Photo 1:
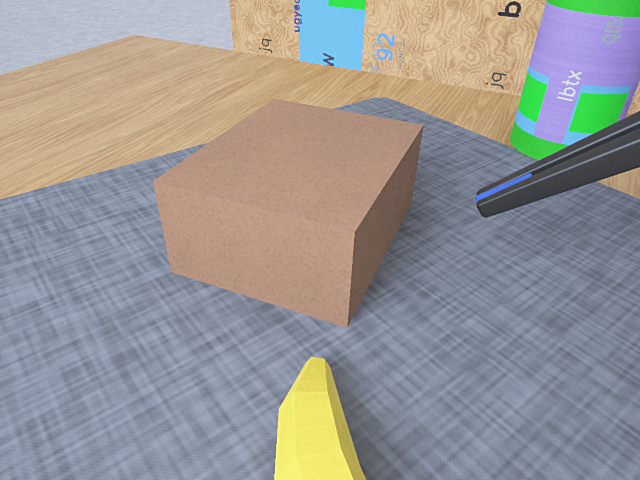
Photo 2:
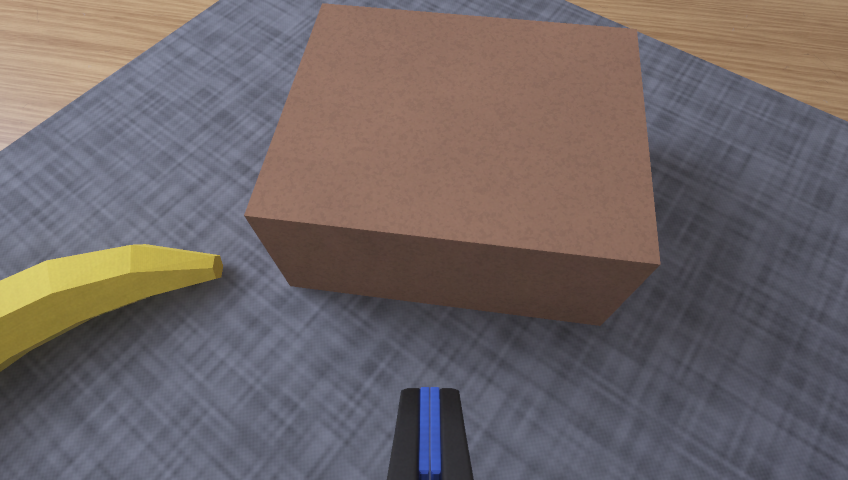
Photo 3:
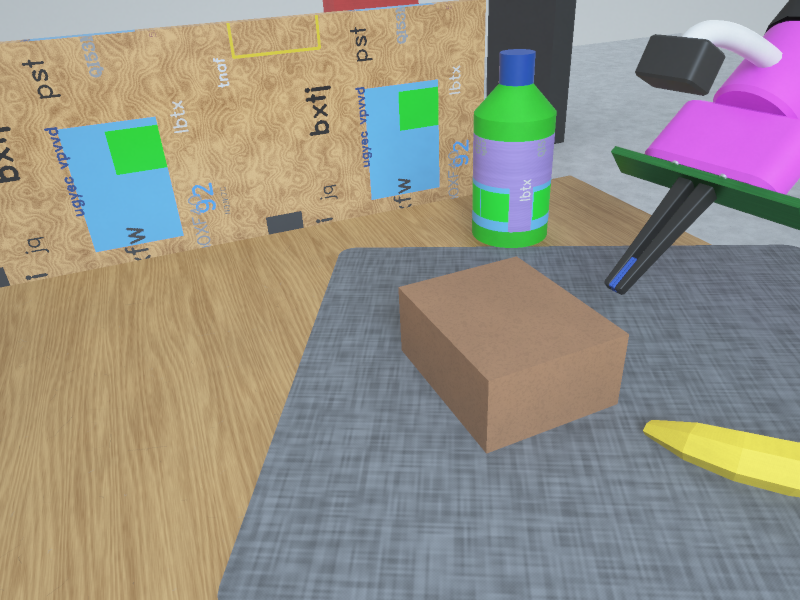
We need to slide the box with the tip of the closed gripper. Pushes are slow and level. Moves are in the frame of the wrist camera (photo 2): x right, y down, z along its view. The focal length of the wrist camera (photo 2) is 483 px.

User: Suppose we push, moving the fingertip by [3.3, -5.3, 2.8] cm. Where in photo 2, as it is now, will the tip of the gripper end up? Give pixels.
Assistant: [539, 189]

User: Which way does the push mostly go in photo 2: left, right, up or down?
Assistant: up

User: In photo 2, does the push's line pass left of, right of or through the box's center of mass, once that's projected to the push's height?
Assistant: Right of it

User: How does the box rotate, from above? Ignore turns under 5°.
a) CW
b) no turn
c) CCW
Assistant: c
